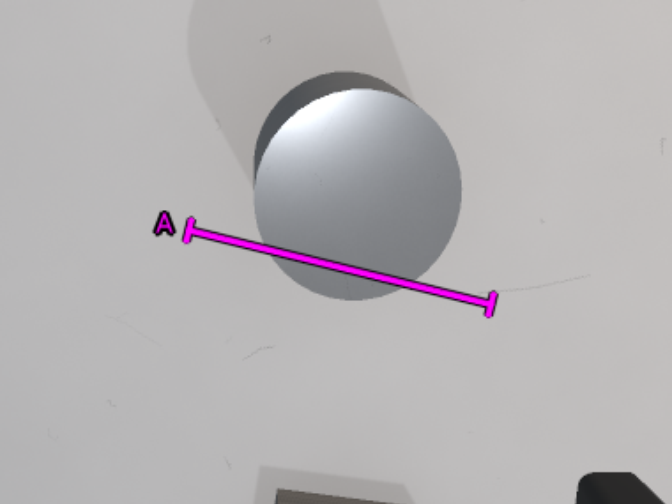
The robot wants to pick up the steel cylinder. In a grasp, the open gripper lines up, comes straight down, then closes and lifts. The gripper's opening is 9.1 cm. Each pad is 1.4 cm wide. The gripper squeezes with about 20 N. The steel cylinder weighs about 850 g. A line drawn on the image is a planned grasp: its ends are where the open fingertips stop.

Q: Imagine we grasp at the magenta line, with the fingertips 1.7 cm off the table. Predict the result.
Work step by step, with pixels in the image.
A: Open fingertips: (188, 230) and (491, 304)
Way in: clear.
The fingers overlap it by 3.5 cm from their tips.
They meet a corner or a slope.
That's too steep for friction to hold.
Answer: It slips out as the fingers close.
